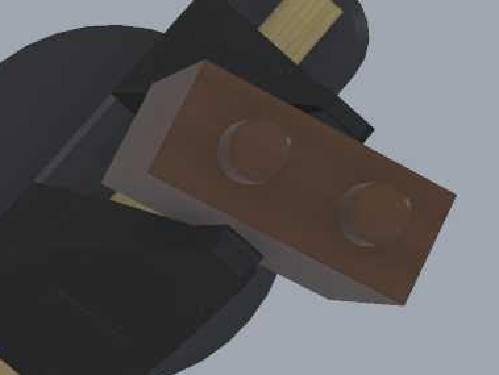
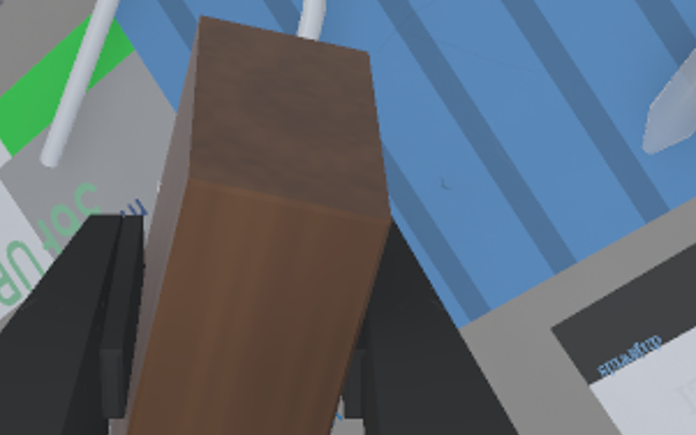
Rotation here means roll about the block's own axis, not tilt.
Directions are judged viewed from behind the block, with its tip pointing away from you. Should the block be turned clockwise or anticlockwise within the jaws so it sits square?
anticlockwise
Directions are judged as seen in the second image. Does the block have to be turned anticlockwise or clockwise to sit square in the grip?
anticlockwise
